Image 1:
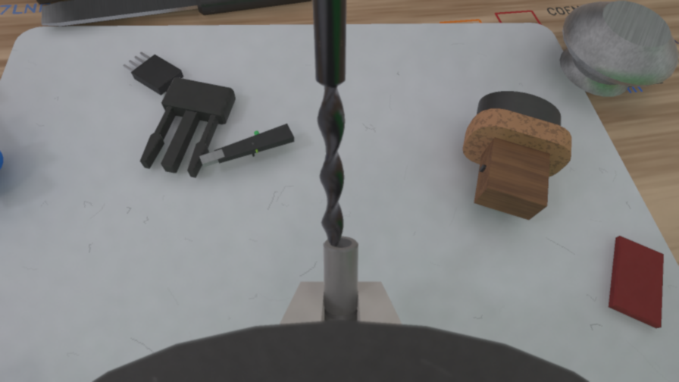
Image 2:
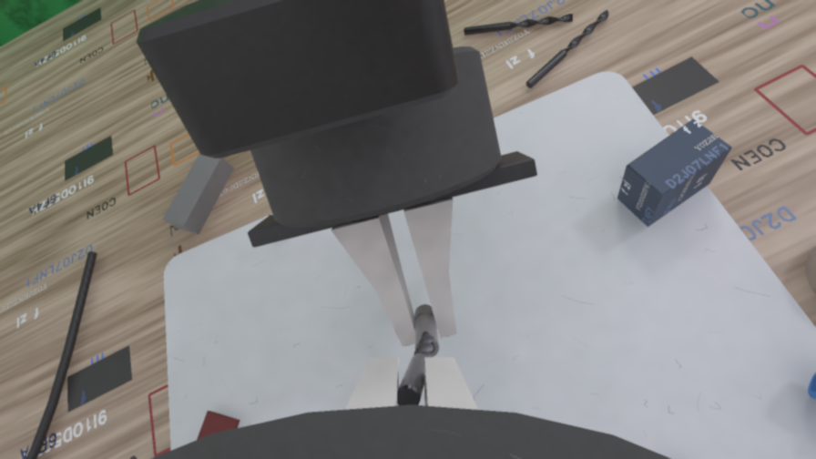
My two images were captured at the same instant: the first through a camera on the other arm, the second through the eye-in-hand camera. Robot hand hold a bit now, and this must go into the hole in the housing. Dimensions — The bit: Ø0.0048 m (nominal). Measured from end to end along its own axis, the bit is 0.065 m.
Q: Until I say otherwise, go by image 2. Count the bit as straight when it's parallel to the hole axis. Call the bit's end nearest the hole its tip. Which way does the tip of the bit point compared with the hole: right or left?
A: Right
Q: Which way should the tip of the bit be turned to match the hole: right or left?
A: Left
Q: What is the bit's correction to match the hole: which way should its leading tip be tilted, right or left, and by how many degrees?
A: Left, 4 degrees
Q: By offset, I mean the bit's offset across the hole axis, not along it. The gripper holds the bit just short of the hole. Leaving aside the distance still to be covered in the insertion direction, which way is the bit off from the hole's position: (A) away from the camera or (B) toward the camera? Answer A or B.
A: B
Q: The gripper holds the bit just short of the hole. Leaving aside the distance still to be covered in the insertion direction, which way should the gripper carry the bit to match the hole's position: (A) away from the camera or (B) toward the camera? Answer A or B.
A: A
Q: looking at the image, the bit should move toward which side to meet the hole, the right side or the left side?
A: the left side
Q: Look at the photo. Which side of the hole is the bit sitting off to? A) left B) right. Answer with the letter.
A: B
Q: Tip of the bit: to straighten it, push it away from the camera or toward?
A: Toward
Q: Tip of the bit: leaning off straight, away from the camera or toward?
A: Away
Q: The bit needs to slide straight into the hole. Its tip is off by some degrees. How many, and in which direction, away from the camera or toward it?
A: 21 degrees, away from the camera.
